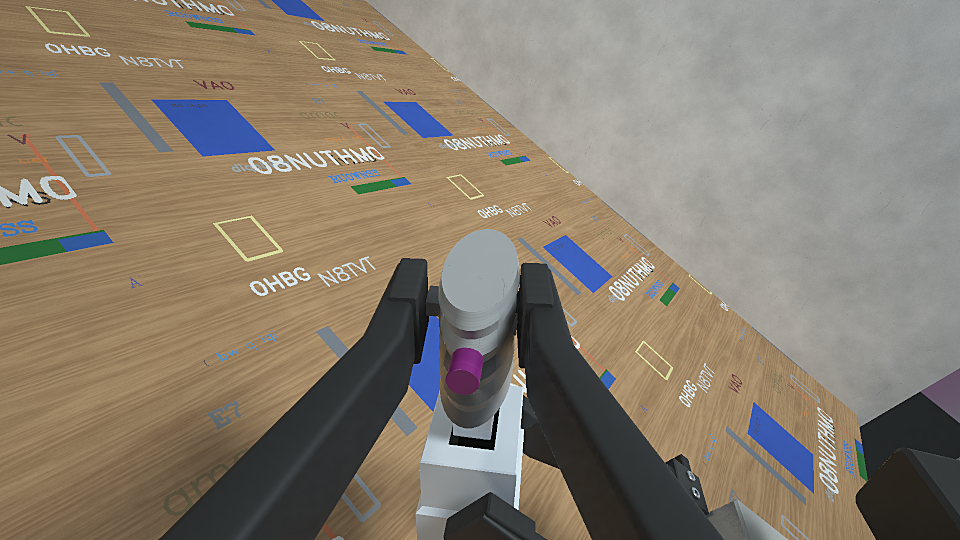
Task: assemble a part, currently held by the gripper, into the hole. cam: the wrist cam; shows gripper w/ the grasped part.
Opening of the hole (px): x=476, y=420
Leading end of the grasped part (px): x=475, y=415
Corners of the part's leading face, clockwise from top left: x=463, y=393, x=495, y=396, x=489, y=440, x=453, y=435
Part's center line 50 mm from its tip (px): x=480, y=268
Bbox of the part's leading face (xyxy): [453, 393, 495, 440]
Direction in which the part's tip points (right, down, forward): [-0.03, 0.87, 0.50]
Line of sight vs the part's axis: 43°
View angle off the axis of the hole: 42°
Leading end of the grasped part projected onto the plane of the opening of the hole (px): x=475, y=423
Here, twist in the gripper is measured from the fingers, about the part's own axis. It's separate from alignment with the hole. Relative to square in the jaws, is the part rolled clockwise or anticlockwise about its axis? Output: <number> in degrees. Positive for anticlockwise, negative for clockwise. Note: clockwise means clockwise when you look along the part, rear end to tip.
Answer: -6
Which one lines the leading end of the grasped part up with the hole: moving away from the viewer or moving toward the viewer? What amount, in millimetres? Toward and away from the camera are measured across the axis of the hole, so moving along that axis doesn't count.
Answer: Away, 1 mm
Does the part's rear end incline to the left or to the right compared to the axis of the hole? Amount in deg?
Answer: 0°
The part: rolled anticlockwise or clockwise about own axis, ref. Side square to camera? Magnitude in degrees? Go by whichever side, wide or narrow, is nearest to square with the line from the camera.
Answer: Clockwise, 6°
